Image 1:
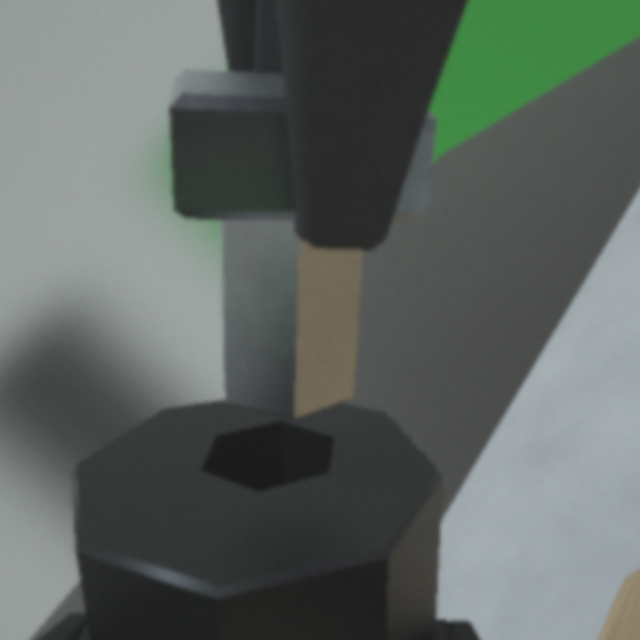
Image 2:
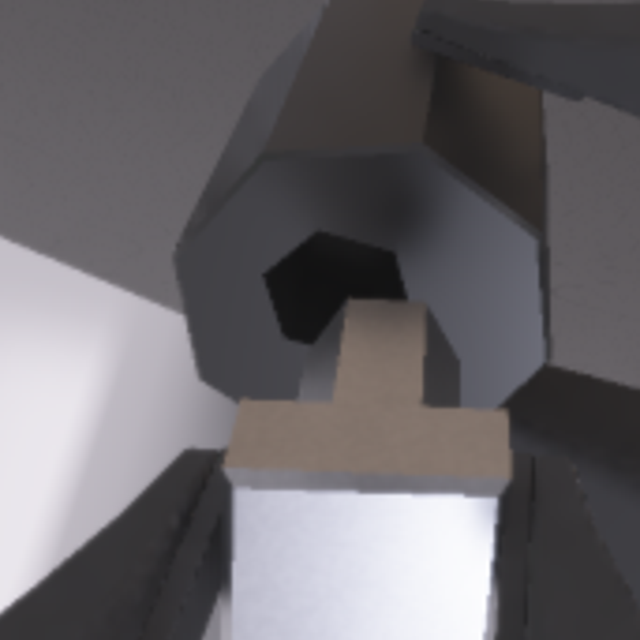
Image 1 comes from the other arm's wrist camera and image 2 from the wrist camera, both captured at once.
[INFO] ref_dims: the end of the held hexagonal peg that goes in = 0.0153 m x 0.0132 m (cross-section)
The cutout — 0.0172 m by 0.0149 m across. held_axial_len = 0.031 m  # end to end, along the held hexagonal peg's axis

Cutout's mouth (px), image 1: (270,453)
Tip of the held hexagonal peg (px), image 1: (286,386)
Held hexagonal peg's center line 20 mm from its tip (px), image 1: (290,204)
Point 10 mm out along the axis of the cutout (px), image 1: (266,377)
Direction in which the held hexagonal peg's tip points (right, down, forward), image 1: [-0.07, 0.90, 0.42]
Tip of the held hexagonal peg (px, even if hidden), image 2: (384,354)
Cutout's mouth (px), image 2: (338,295)
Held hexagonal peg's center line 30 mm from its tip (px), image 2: (361,584)
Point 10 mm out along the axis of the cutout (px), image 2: (323,353)
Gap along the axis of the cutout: 11.5 mm
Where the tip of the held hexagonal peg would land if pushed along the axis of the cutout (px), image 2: (396,287)
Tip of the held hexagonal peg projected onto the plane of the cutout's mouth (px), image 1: (290,478)
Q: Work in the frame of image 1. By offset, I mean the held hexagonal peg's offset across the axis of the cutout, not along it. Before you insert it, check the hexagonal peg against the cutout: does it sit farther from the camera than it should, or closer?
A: Closer
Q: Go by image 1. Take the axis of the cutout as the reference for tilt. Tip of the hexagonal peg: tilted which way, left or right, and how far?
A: 3° to the left
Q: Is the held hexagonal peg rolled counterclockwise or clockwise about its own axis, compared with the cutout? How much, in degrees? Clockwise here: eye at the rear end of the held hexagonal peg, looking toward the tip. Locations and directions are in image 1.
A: Counterclockwise, 13°
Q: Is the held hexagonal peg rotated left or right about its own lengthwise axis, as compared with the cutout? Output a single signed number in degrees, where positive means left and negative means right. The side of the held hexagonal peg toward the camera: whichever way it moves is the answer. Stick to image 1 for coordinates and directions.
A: -13
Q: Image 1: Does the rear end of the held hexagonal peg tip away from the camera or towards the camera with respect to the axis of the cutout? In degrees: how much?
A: Towards, 3°
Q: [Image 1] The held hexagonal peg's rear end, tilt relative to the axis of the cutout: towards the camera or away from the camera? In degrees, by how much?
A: Towards, 3°
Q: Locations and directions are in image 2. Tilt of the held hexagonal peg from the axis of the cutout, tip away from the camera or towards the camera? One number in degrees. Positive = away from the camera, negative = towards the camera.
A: 3
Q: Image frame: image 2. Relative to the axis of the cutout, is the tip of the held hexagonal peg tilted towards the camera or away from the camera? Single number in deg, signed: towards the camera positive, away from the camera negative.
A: -3
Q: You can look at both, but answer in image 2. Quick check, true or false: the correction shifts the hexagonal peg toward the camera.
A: False
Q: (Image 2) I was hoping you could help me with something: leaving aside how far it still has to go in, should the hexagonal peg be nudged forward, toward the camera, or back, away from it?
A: back
